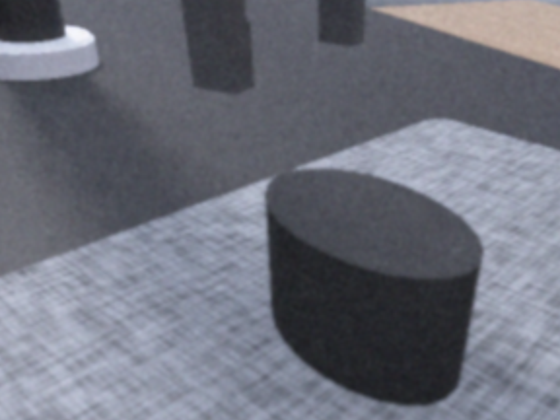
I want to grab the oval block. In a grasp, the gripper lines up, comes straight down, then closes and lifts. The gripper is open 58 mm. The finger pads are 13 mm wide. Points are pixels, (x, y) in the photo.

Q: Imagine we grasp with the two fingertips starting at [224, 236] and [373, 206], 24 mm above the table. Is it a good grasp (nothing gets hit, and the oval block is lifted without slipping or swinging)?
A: No.
